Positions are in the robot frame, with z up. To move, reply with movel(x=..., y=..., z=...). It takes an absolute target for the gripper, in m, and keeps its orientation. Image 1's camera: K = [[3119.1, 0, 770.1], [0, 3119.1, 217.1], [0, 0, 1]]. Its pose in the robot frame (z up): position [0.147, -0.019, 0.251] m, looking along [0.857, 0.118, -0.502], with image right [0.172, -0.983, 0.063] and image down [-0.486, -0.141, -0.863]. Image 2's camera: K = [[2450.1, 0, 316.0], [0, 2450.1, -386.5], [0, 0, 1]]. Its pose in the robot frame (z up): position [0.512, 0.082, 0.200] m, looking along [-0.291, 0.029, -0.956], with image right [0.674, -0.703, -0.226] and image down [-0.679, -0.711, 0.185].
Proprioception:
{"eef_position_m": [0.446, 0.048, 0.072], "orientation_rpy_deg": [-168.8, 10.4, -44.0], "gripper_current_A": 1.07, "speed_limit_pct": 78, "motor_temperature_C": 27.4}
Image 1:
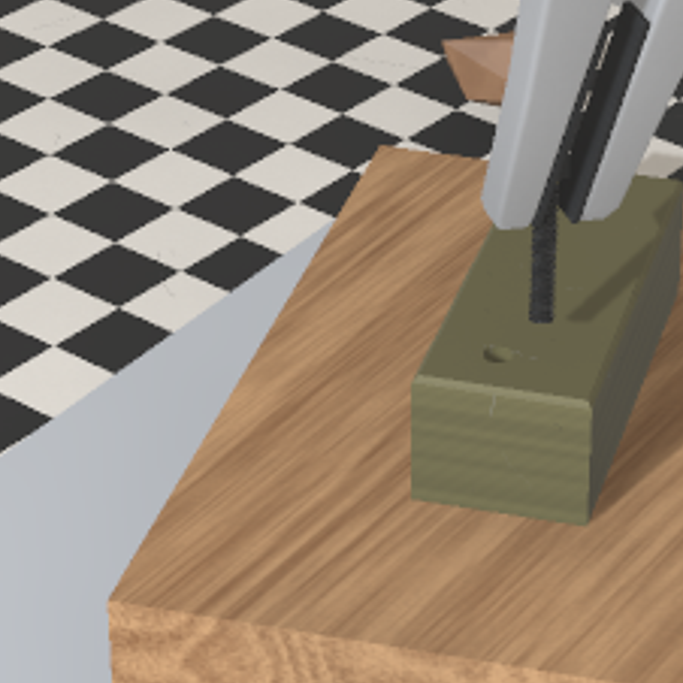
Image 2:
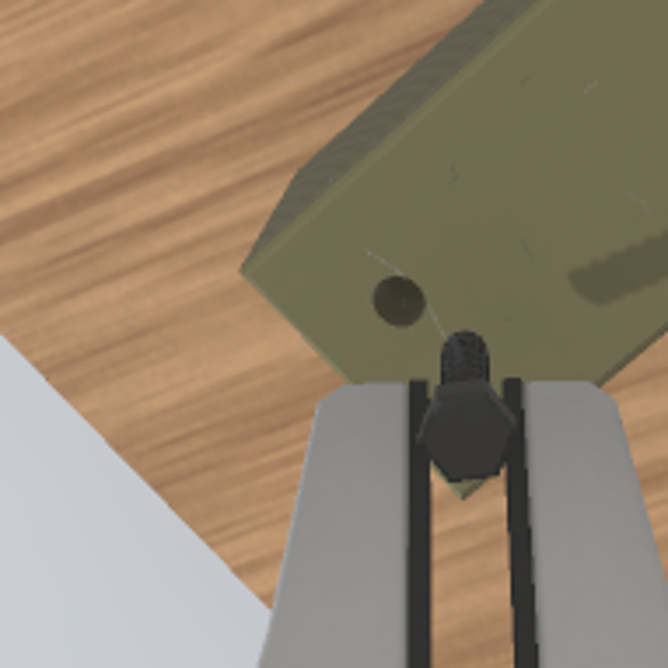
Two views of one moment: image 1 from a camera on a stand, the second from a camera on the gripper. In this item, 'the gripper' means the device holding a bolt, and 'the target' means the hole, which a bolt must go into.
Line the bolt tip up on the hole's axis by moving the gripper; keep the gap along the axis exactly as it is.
movel(x=0.443, y=0.052, z=0.072)
